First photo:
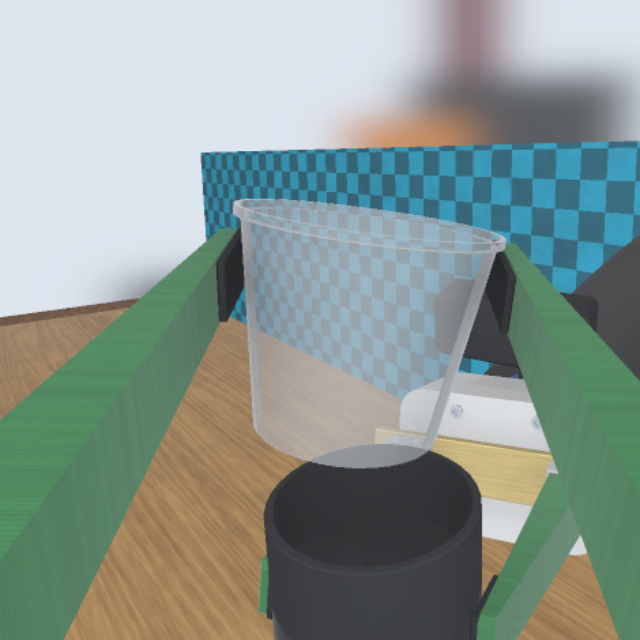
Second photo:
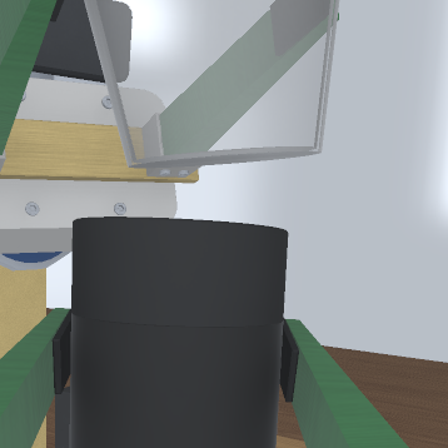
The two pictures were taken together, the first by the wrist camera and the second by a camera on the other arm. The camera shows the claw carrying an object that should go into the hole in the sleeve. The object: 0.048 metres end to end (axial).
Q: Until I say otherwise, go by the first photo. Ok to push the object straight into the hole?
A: Not yet. Tilt the object's rear end 10 degrees left and 3 degrees to the near side, pivoting on its leading end. Move the object 5 mm right and 8 mm to the near side. Then guide it straight in.
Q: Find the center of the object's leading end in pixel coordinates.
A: [346, 423]
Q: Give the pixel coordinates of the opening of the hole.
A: [373, 497]
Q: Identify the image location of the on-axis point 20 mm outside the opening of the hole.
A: [370, 415]
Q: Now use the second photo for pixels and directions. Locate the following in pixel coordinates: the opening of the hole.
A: [182, 226]
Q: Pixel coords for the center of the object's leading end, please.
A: [224, 160]
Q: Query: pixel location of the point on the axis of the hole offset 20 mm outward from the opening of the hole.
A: [185, 136]
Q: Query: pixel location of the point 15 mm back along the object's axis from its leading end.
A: [219, 86]
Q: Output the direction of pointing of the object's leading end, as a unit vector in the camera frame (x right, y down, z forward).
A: [0.07, 0.97, 0.25]
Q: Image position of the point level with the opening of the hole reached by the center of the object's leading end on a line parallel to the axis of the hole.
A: [221, 227]
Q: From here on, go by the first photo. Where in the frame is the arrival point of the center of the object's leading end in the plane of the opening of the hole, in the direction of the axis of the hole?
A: [349, 479]
